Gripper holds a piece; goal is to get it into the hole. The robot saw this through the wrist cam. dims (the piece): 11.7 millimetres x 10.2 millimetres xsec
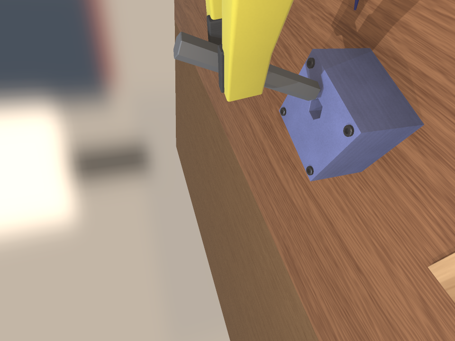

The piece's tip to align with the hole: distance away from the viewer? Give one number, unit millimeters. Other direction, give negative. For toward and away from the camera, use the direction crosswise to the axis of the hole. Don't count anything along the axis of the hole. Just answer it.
3.2

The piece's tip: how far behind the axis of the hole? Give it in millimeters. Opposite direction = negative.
-3.2

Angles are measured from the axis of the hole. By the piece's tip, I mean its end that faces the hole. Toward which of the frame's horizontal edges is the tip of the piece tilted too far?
Toward the bottom edge

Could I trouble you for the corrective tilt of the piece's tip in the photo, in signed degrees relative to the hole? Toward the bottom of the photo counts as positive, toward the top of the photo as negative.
-16°

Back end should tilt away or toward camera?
away

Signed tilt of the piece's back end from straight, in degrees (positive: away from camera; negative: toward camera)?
-8°

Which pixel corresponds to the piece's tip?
(313, 91)

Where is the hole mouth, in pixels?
(315, 109)

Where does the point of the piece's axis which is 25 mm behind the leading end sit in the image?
(280, 80)

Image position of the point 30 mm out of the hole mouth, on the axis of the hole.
(271, 113)

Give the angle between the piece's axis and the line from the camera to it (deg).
49°

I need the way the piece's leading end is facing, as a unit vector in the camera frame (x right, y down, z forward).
[0.87, 0.10, 0.48]

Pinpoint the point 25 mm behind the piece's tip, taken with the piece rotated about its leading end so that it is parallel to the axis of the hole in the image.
(275, 94)

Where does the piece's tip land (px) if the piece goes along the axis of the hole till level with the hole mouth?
(318, 91)

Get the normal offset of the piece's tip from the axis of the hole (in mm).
10.7 mm
